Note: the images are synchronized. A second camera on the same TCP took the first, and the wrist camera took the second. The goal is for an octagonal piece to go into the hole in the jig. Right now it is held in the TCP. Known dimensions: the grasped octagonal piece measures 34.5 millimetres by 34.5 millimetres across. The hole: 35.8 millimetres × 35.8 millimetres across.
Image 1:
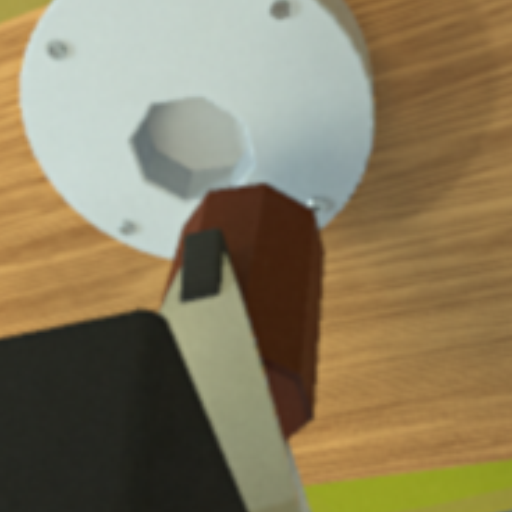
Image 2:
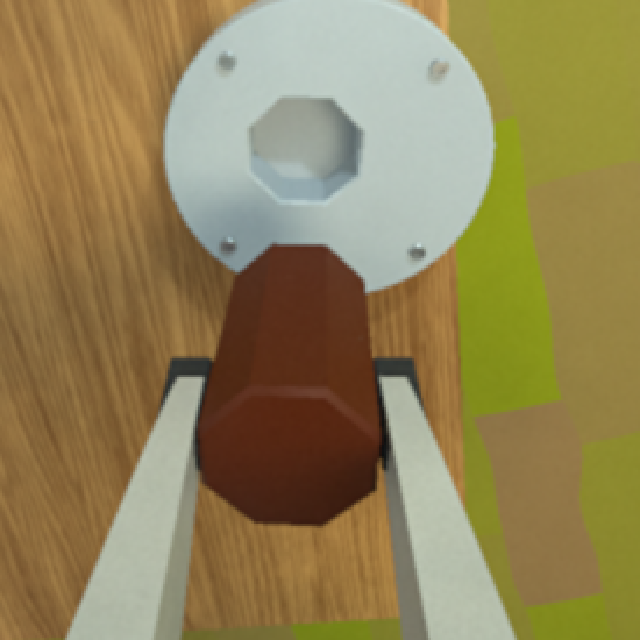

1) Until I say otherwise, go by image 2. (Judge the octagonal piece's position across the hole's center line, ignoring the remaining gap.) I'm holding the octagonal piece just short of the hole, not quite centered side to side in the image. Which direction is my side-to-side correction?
Rightward.

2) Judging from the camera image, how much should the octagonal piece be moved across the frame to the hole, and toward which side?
1.2 mm toward the right

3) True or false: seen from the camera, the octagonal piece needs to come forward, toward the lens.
True

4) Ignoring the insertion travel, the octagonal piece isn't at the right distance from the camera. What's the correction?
Bring it closer to the camera.

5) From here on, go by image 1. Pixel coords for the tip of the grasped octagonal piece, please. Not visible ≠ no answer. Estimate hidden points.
[254, 236]

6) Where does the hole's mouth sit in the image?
[192, 153]

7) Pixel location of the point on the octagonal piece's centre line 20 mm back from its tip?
[245, 290]

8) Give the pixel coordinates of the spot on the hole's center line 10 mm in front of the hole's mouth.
[187, 170]

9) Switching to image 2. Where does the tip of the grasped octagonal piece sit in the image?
[299, 298]

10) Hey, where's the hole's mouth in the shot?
[304, 152]

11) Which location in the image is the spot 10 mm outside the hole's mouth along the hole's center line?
[304, 165]

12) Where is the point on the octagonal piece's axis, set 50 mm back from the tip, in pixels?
[289, 443]

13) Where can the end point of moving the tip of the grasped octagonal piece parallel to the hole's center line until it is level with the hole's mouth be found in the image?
[300, 217]

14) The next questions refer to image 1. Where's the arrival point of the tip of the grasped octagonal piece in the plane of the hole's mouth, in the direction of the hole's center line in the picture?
[267, 143]
